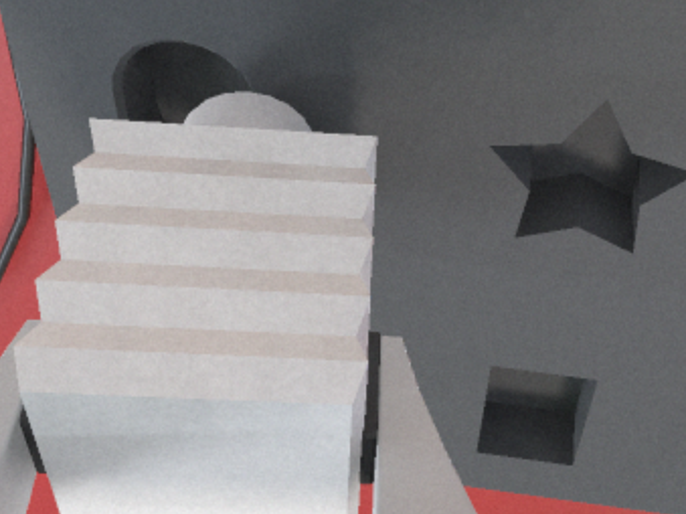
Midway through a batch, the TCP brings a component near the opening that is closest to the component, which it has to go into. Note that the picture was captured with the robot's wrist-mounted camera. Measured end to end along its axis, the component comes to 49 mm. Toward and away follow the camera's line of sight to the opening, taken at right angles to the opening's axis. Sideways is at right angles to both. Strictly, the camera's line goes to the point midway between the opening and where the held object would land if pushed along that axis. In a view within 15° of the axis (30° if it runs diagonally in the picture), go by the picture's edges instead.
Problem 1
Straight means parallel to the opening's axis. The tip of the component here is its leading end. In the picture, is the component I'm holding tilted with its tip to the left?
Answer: Yes

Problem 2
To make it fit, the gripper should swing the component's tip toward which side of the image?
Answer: Right

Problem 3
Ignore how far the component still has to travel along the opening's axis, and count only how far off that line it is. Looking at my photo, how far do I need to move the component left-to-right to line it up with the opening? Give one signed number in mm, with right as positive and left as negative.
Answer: -9 mm
